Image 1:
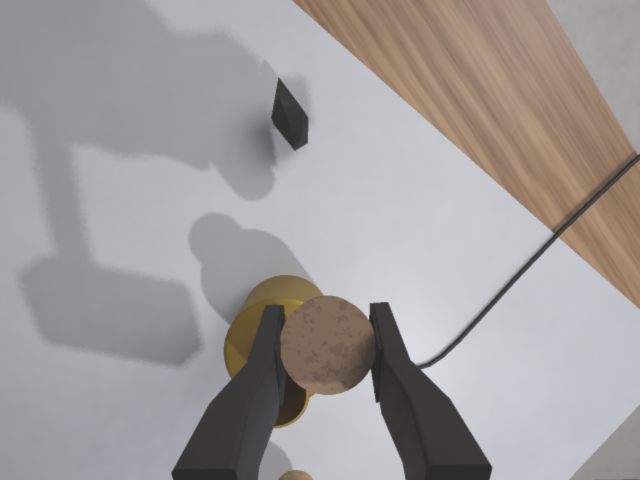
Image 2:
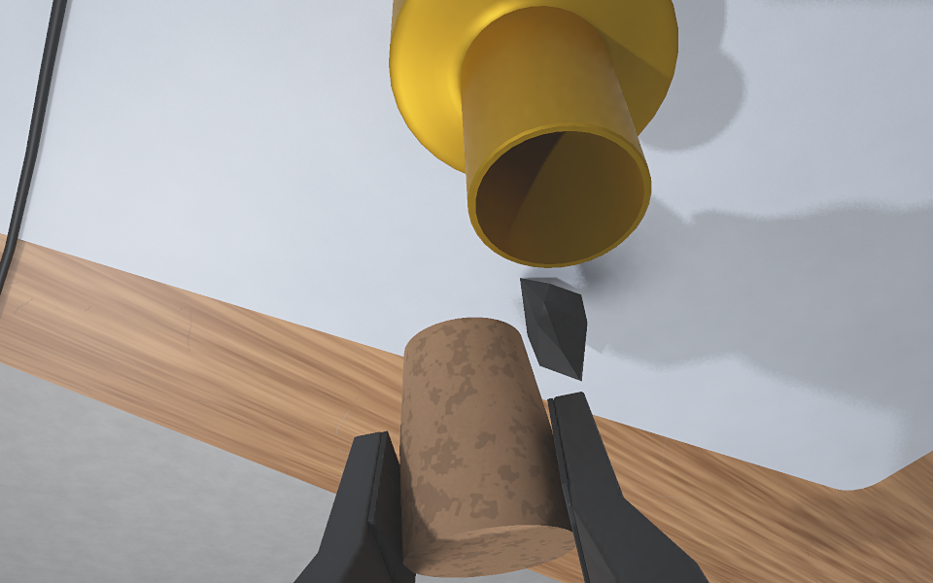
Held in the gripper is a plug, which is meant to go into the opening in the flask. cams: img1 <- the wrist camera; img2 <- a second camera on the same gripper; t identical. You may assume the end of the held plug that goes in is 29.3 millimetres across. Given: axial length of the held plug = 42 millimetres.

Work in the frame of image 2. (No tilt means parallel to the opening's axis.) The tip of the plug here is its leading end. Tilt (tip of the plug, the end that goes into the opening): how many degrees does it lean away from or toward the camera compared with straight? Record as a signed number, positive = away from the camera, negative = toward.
-11°
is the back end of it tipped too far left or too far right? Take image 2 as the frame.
right
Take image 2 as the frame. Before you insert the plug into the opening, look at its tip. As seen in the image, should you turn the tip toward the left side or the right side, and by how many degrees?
The right side, 4 degrees
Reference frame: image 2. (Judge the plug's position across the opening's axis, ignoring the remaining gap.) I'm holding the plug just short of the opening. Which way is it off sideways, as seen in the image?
Left.
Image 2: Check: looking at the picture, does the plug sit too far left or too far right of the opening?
Too far left
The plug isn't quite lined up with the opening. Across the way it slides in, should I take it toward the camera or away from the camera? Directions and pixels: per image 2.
toward
